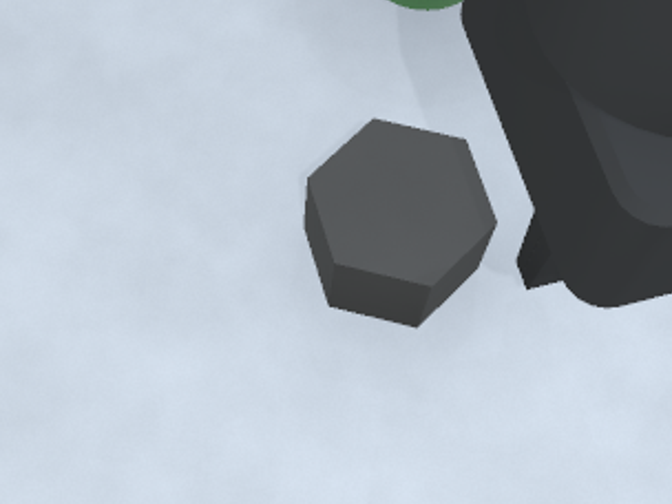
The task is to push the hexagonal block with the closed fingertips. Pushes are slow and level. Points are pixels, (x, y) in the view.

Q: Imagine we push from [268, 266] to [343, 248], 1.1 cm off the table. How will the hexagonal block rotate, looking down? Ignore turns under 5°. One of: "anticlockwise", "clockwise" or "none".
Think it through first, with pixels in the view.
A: In the view, it goes mostly right.
The center of mass is at [395, 224]. Projected to the push's height, it's at [393, 234].
The push's line passes through the center of mass.
Pushing right, through the center of mass, slides it with almost no turn.
Answer: none
